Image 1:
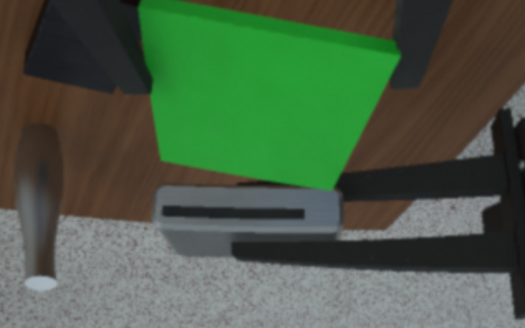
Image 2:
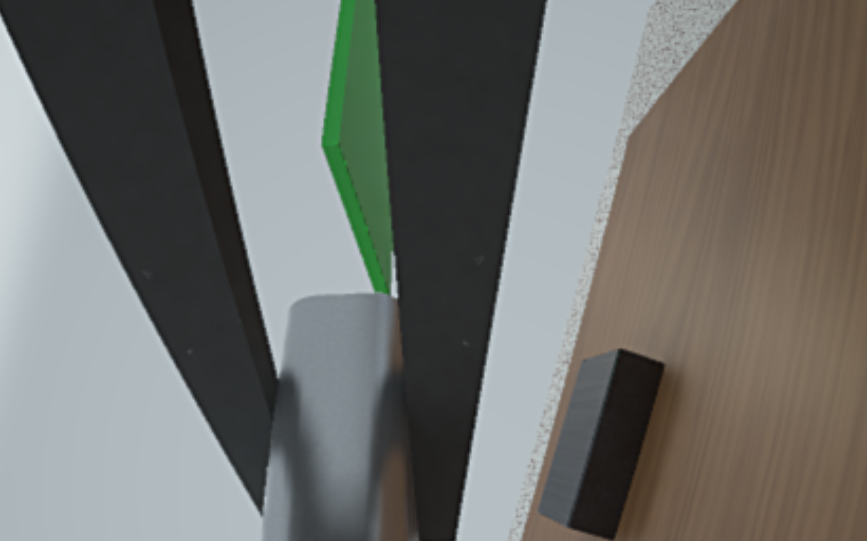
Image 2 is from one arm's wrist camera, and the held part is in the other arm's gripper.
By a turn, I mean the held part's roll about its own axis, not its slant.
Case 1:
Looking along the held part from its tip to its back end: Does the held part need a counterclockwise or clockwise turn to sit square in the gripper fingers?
Clockwise
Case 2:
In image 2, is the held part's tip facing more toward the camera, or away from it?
Toward
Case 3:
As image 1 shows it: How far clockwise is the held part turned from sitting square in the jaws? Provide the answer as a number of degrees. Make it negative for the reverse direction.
7.2
